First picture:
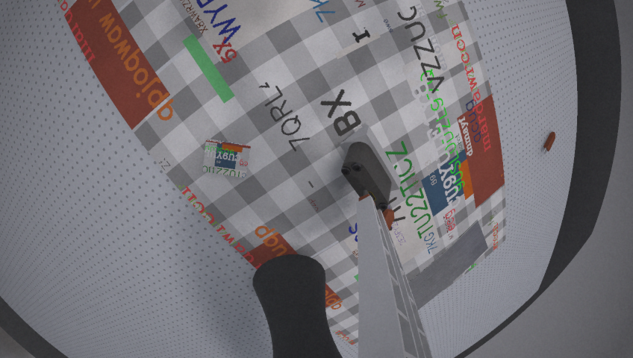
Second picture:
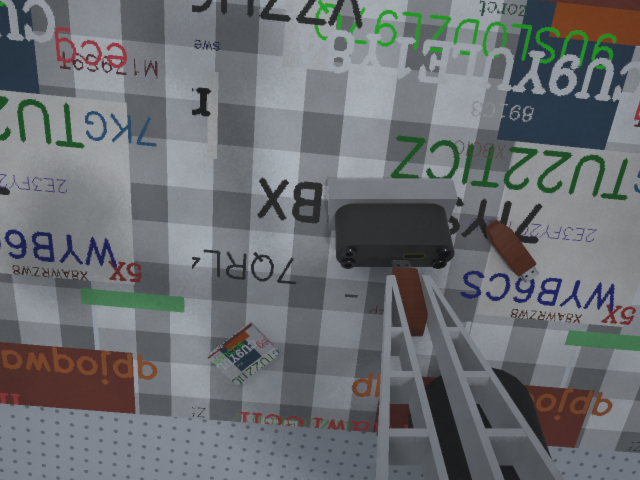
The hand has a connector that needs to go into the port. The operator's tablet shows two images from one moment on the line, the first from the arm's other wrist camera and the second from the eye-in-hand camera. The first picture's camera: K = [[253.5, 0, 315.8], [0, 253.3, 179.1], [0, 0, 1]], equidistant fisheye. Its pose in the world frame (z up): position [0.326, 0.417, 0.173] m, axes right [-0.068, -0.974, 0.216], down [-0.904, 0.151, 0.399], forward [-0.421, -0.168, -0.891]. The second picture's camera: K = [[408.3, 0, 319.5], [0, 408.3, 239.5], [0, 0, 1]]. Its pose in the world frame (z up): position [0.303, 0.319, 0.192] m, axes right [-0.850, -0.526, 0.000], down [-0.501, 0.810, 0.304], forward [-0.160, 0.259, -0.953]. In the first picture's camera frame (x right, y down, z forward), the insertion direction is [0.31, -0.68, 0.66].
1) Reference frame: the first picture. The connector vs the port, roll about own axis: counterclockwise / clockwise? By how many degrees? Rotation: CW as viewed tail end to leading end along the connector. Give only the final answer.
0 degrees
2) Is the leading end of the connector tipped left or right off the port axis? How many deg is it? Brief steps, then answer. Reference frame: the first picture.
Leading end at (367, 193)
10 mm back along its center line: (367, 203)
If it were straight, that would be at (364, 204)
The difference has a component of 2.3 px right
At about 1.47 px/mm, that's 2.3 / 1.47 = 1.6 mm
Its tail end leans asin(1.6 / 10) = 9° that way, so its leading end points left
Answer: Left, 9 degrees
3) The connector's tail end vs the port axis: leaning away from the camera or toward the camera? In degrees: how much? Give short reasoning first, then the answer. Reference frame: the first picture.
Leading end at (367, 193)
10 mm back along its center line: (367, 203)
If it were straight, that would be at (364, 204)
The difference has a component of 1.1 px toward the camera
At about 0.95 px/mm, that's 1.1 / 0.95 = 1.2 mm
Its tail end leans asin(1.2 / 10) = 7° that way, so its leading end points away from the camera
Answer: Toward, 7 degrees
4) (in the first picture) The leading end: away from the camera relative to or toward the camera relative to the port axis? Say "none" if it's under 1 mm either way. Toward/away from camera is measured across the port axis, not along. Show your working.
The first picture: leading end at (367, 193), port at (371, 196)
The second picture: leading end at (401, 261), port at (414, 256)
Let g be the gap along the axis, d the offset away from the first picture's camera, and s the offset to the right in the first picture
s ≈ -3.4 mm
In the first picture it looks -1.1 mm out along the axis: 0.75 g + 0.67 d + 0.01 s = -1.1
In the second picture it looks -5.8 mm across the axis (right is positive): 0.61 d + 0.79 s = -5.8
Solving: g = 3.1 mm, d = -5.1 mm
Answer: Toward
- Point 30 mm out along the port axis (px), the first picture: (363, 229)
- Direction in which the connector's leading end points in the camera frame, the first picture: [0.16, -0.63, 0.76]
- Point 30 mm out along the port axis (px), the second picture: (424, 320)
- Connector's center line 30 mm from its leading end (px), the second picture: (412, 320)
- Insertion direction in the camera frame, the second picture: [0.00, -0.82, 0.57]
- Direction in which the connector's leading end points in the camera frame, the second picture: [0.00, -0.69, 0.72]
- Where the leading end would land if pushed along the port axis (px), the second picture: (400, 255)
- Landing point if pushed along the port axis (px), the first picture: (368, 190)
